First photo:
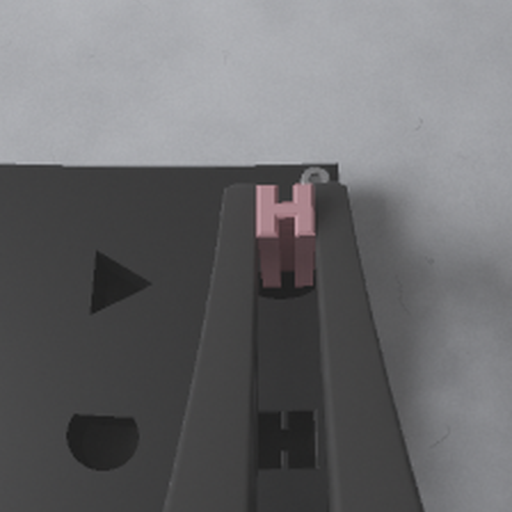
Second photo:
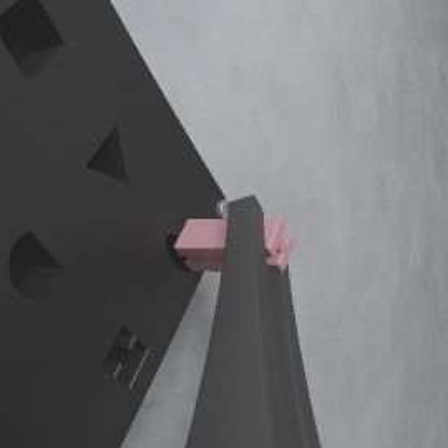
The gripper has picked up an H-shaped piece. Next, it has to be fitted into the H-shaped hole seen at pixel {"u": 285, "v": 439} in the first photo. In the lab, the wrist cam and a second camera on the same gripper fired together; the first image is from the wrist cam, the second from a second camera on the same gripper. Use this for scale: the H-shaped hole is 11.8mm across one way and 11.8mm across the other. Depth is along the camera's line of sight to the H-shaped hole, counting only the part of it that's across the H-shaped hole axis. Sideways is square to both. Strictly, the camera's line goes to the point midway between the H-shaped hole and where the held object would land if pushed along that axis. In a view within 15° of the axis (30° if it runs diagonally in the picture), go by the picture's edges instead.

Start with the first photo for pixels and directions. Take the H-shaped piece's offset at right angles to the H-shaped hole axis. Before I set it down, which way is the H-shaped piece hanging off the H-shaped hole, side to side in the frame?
Right

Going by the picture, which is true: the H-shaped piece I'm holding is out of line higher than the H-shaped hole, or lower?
higher

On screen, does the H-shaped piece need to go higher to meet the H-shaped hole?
No
